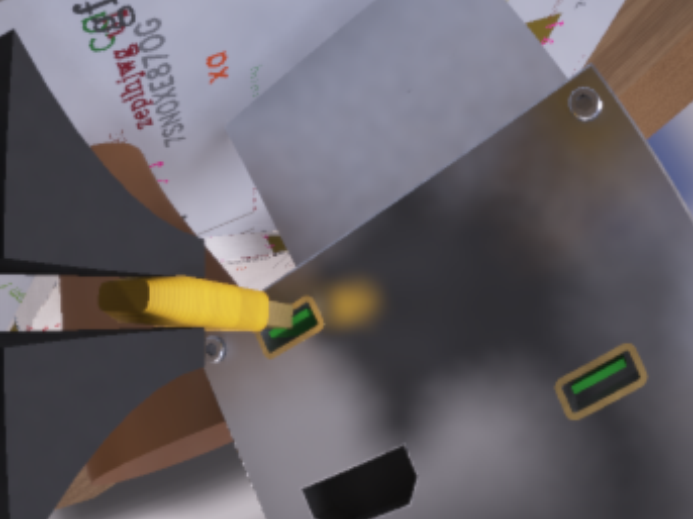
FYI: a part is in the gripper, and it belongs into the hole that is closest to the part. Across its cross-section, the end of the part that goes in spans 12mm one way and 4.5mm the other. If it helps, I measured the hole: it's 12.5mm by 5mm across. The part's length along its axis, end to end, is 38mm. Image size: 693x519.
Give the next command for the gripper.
Swing the part's back end 5.5° down in the image, pivoting on its leading end. Twist it 28.7° counterclockwise, as seen from its back end. Shift the part 2 mm down in the image and 4 mm towards the camera. Then guide it straight in.
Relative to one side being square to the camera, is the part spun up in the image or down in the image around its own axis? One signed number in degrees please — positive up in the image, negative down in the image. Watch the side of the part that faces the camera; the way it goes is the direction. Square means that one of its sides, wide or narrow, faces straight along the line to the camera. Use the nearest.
5.9
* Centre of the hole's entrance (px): [288, 328]
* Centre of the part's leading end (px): [266, 316]
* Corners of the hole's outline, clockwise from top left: [259, 331], [308, 300], [319, 324], [269, 354]
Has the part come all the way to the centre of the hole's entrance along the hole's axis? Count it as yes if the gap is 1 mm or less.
Yes
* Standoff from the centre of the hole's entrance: 0 mm
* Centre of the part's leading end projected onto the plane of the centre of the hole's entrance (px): [268, 316]
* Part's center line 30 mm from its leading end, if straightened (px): [163, 319]
